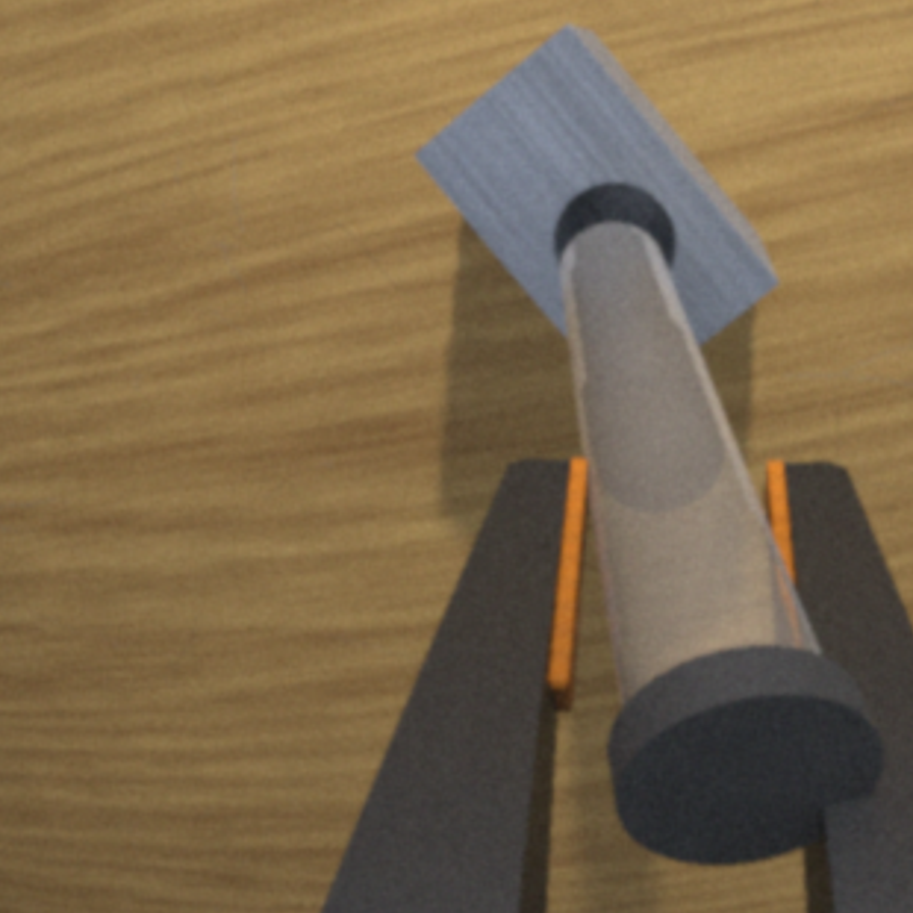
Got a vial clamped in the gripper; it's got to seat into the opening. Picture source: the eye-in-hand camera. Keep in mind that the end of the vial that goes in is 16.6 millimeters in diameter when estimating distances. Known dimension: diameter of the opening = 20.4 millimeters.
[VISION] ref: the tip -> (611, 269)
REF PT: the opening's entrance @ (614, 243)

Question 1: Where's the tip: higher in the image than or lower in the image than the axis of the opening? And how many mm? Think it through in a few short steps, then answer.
Tip at (611, 269), opening at (614, 243)
Gap along the axis ≈ 6.7 mm
Pushed straight in, it lands at (614, 261)
Its miss has a component of 17.7 px toward the bottom of the picture
Scale that way ≈ 5.95 px/mm
Offset = 17.7 / 5.95 = 3.0 mm
Answer: 3.0 mm lower

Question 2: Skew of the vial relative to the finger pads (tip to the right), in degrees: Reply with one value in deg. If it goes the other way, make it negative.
-9

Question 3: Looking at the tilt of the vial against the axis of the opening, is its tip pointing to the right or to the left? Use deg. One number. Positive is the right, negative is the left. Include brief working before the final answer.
Tip at (611, 269)
50 mm back along its center line: (652, 428)
If it were straight, that would be at (581, 361)
The difference has a component of 68.0 px to the right
At about 8.84 px/mm, that's 68.0 / 8.84 = 7.7 mm
Its back end leans asin(7.7 / 50) = 9° that way, so its tip points to the left
Answer: -9

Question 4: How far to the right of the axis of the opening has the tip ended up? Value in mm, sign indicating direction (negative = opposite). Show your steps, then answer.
Tip at (611, 269), opening at (614, 243)
Gap along the axis ≈ 6.7 mm
Pushed straight in, it lands at (614, 261)
Its miss has a component of 0.7 px to the left
Scale that way ≈ 6.03 px/mm
Offset = 0.7 / 6.03 = 0.1 mm
Answer: -0.1

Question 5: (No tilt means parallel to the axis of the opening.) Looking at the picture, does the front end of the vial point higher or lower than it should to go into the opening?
higher
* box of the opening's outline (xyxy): [553, 182, 676, 303]
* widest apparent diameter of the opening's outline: 123 px
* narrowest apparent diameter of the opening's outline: 120 px
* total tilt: 13 deg
